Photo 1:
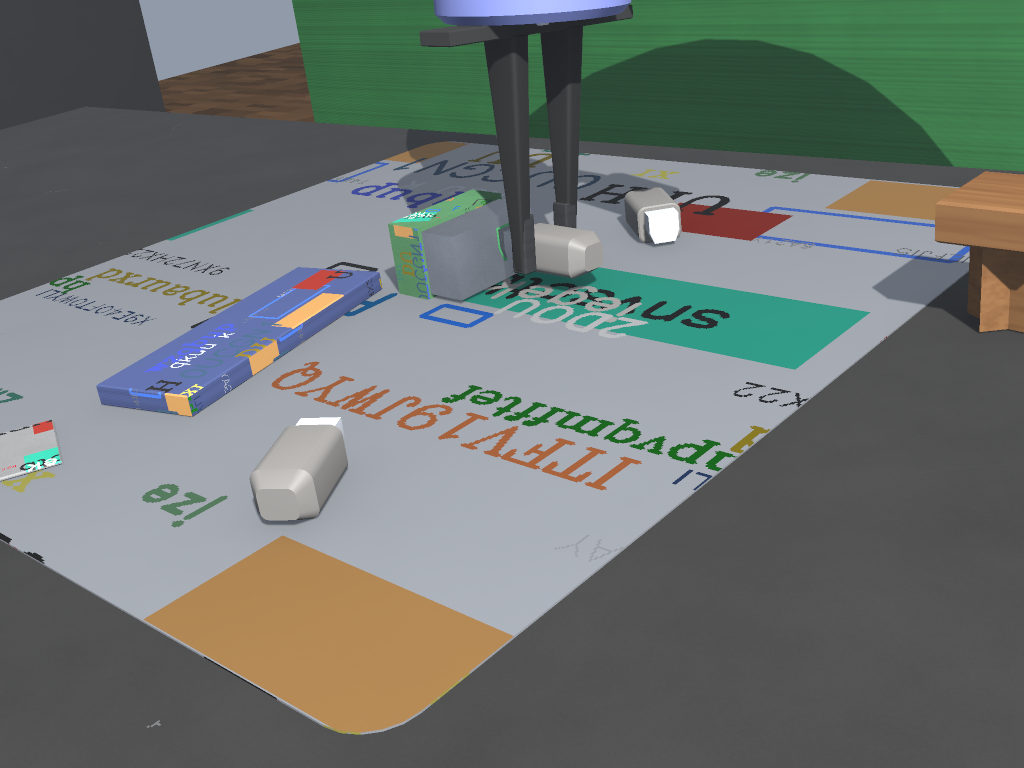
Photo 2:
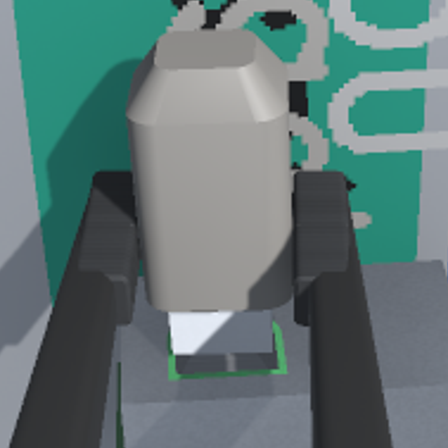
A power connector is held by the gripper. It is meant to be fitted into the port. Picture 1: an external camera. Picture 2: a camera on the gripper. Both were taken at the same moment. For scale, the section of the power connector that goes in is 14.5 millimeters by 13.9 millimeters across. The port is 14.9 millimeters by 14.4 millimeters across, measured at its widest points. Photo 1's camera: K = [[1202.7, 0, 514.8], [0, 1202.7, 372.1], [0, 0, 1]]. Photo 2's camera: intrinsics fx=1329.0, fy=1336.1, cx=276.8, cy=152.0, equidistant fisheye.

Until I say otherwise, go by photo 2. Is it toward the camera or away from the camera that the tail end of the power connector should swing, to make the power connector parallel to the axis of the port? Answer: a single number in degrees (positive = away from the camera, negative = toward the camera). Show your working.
Tip at (224, 324)
30 mm back along its center line: (212, 150)
If it were straight, that would be at (219, 152)
The difference has a component of 1.9 px away from the camera
At about 3.91 px/mm, that's 1.9 / 3.91 = 0.5 mm
Its tail end leans asin(0.5 / 30) = 1° that way, so its tip points toward the camera
Final answer: -1
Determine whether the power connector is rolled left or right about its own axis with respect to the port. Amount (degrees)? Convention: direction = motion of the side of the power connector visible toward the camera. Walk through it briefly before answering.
Across its tip, its midline runs from (176, 325) to (273, 323)
Matched to the port, that would run from (176, 328) to (273, 320)
So it's rolled about 5° left
Final answer: Left, 5°
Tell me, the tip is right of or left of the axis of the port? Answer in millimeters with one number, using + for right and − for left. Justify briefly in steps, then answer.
Tip at (224, 324), port at (224, 340)
Gap along the axis ≈ 2.0 mm
Pushed straight in, it lands at (224, 334)
Its miss has a component of 0.2 px right
Scale that way ≈ 6.71 px/mm
Offset = 0.2 / 6.71 = 0.0 mm
Final answer: 0.0
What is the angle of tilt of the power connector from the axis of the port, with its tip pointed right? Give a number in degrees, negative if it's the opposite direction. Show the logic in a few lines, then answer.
Tip at (224, 324)
30 mm back along its center line: (212, 150)
If it were straight, that would be at (219, 152)
The difference has a component of 7.2 px left
At about 7.35 px/mm, that's 7.2 / 7.35 = 1.0 mm
Its tail end leans asin(1.0 / 30) = 2° that way, so its tip points right
Final answer: 2
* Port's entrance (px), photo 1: (510, 240)
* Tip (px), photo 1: (514, 243)
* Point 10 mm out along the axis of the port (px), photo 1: (527, 242)
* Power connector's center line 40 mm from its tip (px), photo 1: (584, 254)
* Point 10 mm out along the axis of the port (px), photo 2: (223, 286)
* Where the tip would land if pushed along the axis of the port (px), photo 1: (511, 242)
